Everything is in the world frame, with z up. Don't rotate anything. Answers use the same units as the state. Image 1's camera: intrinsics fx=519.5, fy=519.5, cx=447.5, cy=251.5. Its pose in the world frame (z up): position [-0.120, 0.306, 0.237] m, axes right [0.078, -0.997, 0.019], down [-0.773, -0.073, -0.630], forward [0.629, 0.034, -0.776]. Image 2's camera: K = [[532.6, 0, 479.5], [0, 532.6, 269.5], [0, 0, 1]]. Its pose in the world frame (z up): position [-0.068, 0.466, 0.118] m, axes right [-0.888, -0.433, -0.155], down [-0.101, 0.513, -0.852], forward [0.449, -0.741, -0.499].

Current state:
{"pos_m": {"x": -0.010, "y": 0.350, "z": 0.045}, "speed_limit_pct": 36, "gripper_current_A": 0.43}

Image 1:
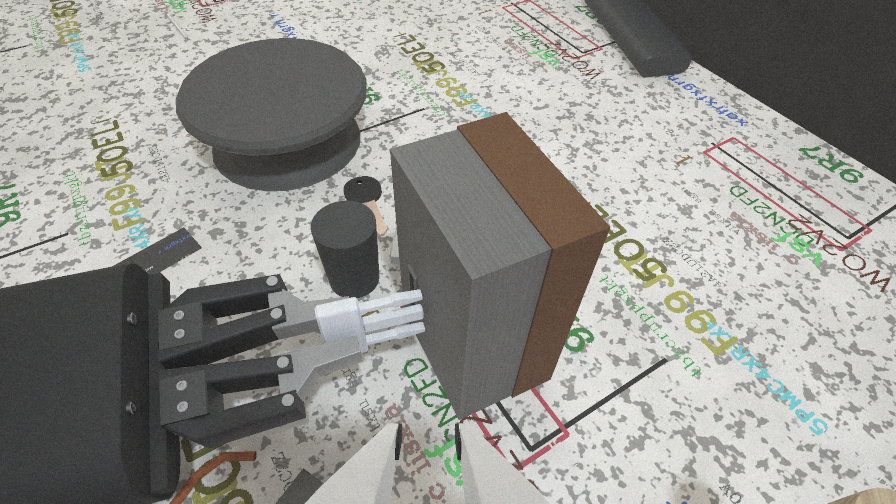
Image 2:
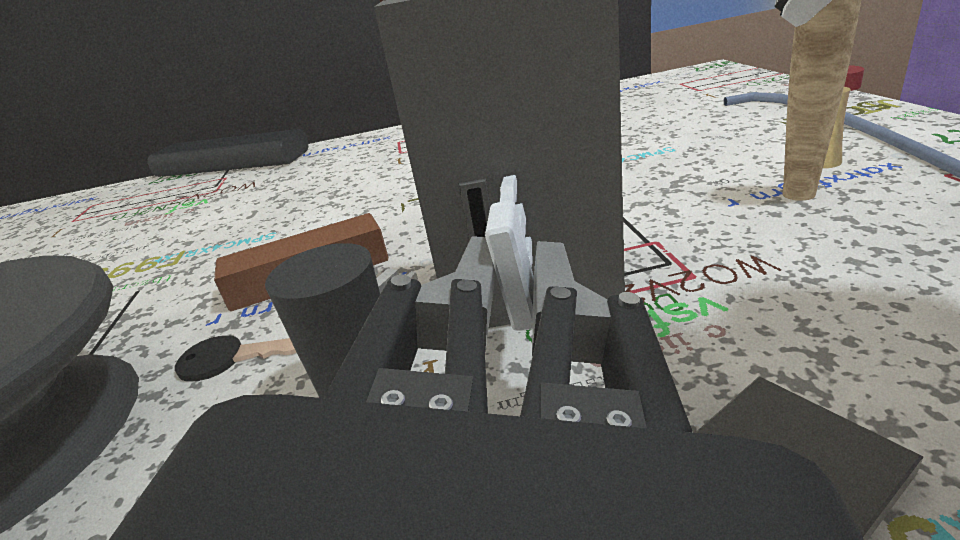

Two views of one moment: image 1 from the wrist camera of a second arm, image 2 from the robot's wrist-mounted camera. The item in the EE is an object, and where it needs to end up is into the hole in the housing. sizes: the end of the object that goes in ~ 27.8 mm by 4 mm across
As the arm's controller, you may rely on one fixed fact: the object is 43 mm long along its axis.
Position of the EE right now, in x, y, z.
{"x": -0.010, "y": 0.350, "z": 0.045}

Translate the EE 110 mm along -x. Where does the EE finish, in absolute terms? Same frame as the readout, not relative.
{"x": -0.120, "y": 0.350, "z": 0.045}

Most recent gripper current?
0.43 A
